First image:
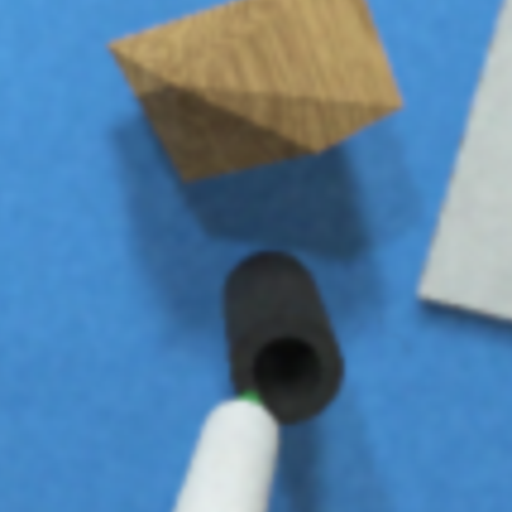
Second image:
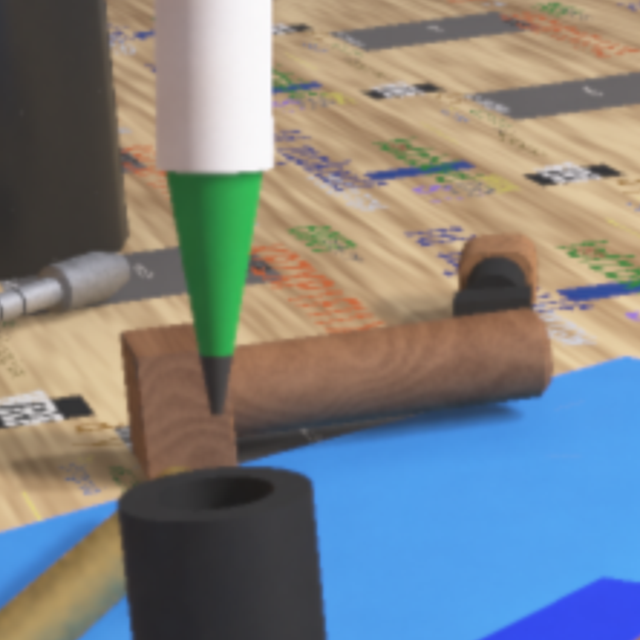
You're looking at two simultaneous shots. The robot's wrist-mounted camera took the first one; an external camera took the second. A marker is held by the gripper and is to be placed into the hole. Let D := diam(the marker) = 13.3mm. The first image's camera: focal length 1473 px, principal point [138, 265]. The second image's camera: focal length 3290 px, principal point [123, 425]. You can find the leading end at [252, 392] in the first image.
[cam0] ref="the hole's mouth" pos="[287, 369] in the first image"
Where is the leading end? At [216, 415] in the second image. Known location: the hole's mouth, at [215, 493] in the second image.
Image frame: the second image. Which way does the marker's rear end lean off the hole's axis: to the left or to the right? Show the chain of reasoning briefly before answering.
Leading end at [216, 415]
30 mm back along its center line: [214, 154]
If it were straight, that would be at [191, 159]
The difference has a component of 22.8 px to the right
At about 8.77 px/mm, that's 22.8 / 8.77 = 2.6 mm
Its rear end leans asin(2.6 / 30) = 5° that way, so its leading end points to the left
Answer: Right

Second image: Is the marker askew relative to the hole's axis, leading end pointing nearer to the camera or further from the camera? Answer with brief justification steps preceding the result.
If it were straight, the marker would be seen about 76° from end-on
It's seen about 81° from end-on
Its rear end leans 81 - 76 = 5° further from the camera, so its leading end points nearer to the camera
Answer: Nearer

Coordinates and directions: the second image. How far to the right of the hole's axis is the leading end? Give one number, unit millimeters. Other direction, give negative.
+1.1

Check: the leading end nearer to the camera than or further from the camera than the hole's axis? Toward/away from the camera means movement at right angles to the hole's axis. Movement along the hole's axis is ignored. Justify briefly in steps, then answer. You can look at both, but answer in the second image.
The second image: leading end at [216, 415], hole at [215, 493]
The first image: leading end at [252, 392], hole at [287, 369]
Let g be the gap along the axis, d the offset away from the second image's camera, and s the offset to the right in the second image
s ≈ 1.1 mm
In the second image it looks 8.9 mm out along the axis: 0.96 g + 0.27 d = 8.9
In the first image it looks -7.5 mm across the axis (right is positive): -0.98 d - 0.21 s = -7.5
Solving: g = 7.2 mm, d = 7.4 mm
Answer: Further

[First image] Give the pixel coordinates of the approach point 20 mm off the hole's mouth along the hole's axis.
[294, 402]

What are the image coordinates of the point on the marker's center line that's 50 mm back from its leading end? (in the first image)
[229, 479]

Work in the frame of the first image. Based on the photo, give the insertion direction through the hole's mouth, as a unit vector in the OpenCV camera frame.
[0.03, -0.23, 0.97]

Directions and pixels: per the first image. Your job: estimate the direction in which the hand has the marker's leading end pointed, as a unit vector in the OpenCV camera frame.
[0.15, -0.19, 0.97]

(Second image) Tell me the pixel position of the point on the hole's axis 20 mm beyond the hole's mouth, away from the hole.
[198, 322]

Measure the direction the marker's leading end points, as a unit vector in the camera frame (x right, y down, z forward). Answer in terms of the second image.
[0.01, 0.99, 0.16]

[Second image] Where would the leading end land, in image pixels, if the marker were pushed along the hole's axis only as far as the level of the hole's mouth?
[222, 475]

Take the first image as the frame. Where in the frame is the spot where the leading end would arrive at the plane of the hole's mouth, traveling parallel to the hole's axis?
[250, 381]
